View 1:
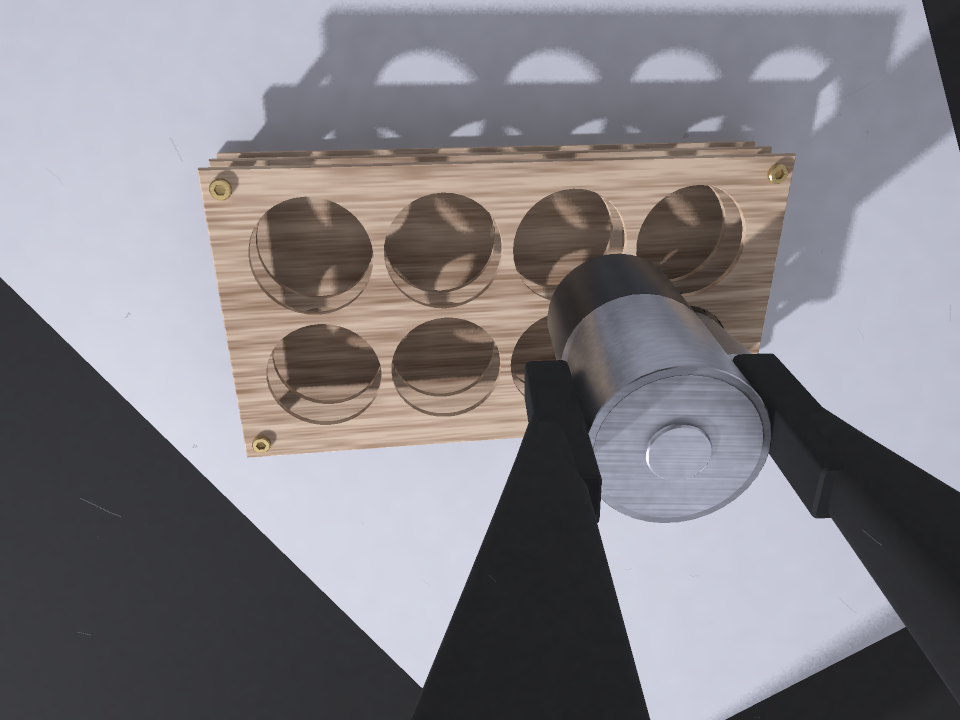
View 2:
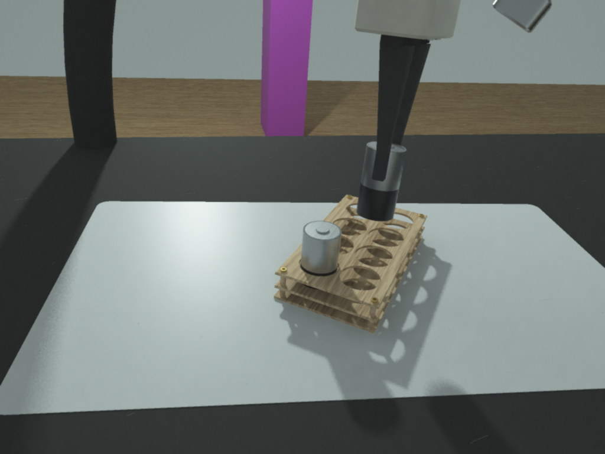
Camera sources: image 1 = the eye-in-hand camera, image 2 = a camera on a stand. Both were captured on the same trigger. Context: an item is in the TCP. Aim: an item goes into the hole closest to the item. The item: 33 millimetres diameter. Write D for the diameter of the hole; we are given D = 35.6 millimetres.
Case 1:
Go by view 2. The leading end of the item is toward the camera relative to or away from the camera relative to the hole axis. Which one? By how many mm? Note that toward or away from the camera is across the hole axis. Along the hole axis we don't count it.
away, 1.0 mm

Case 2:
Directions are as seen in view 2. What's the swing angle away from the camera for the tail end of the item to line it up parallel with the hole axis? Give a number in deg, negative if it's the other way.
-7

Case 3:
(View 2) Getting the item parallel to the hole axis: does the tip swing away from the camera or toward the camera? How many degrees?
away, 7 degrees

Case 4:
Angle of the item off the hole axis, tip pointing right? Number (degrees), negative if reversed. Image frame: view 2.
-1

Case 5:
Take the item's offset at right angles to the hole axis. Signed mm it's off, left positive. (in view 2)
5.4 mm
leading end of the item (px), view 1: [612, 315]
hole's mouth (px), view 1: [570, 247]
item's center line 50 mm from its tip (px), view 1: [661, 417]
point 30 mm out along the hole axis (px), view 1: [598, 279]
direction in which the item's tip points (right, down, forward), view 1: [-0.02, -0.44, 0.90]
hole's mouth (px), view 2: [374, 255]
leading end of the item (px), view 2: [374, 214]
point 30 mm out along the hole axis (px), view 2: [378, 227]
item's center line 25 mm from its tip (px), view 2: [379, 187]
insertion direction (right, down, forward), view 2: [-0.06, 0.86, 0.51]
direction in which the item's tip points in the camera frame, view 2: [-0.10, 0.91, 0.41]
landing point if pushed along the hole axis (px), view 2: [368, 254]
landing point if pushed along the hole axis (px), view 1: [570, 264]

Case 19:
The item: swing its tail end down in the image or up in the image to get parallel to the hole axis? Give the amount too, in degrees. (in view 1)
up, 1 degree

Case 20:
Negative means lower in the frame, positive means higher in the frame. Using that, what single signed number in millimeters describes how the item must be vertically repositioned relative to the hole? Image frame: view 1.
+5.5 mm

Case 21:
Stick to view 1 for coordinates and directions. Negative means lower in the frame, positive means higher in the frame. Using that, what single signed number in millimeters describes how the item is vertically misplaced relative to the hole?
-5.5 mm
